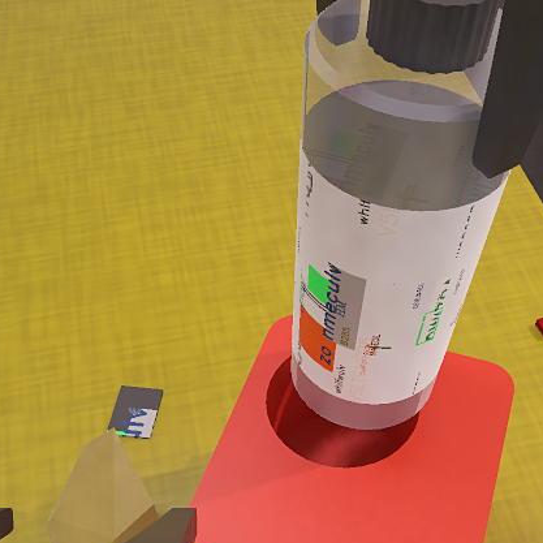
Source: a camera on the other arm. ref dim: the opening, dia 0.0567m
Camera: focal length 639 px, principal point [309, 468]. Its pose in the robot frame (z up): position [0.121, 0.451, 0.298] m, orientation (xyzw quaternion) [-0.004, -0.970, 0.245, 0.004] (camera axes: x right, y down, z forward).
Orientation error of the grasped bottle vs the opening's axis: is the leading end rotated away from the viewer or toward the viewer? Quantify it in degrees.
2 degrees toward

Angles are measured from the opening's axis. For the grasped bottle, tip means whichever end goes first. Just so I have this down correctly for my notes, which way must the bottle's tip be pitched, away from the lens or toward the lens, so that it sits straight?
Away

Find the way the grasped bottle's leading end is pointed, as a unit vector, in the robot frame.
[0.05, 0.03, -1.00]

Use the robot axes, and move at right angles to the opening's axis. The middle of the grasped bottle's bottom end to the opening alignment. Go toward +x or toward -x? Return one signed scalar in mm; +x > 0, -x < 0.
6

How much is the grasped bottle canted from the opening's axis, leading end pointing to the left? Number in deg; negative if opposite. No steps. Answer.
2

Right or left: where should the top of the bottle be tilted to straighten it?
left

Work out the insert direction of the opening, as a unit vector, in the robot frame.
[0.00, 0.00, -1.00]

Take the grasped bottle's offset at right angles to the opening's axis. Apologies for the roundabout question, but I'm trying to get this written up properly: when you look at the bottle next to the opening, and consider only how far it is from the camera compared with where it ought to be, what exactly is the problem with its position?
It's too far from the camera

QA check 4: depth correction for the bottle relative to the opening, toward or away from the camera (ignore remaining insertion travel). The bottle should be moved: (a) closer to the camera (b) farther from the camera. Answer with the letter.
a

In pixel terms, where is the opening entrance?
[342, 400]

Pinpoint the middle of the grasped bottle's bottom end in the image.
[361, 373]

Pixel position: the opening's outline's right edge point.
[419, 408]

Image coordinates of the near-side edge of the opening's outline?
[335, 467]

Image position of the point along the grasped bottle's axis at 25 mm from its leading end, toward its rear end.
[371, 324]

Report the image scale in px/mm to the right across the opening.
2.7

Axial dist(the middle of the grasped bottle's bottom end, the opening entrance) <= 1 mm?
No

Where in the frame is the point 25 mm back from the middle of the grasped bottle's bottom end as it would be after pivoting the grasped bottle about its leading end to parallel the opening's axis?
[367, 326]

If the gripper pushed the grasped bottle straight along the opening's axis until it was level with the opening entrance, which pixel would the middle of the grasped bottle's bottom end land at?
[359, 390]
